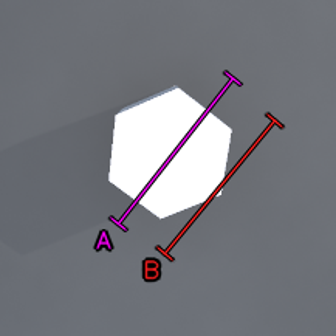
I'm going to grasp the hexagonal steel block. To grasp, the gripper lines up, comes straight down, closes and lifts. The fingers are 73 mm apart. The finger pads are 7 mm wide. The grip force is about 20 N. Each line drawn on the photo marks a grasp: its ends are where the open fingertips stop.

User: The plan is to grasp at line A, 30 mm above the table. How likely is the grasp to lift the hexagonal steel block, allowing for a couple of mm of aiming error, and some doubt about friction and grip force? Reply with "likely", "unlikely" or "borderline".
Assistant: likely
